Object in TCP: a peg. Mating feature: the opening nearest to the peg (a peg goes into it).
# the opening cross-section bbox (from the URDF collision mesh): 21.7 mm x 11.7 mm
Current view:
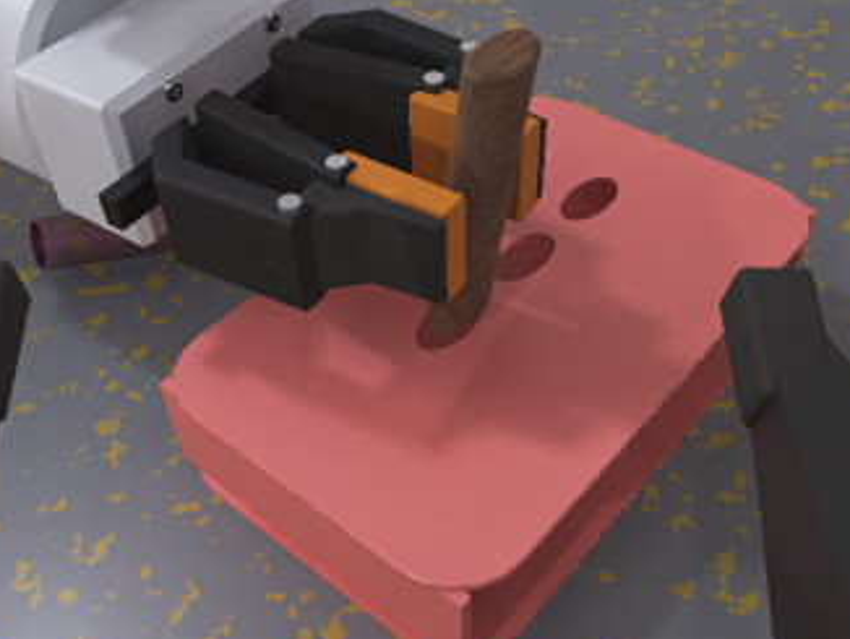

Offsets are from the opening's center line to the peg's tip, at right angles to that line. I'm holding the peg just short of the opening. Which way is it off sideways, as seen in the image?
Right.
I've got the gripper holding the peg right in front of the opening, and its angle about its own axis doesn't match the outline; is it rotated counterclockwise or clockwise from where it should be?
It's rotated 6.1° counterclockwise from where it should be.
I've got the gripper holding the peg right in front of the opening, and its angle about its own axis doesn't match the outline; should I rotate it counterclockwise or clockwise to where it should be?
Rotate it 6.1° clockwise.
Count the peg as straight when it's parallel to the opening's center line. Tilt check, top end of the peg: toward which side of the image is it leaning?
Right
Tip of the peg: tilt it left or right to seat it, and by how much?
Right by 7.5°
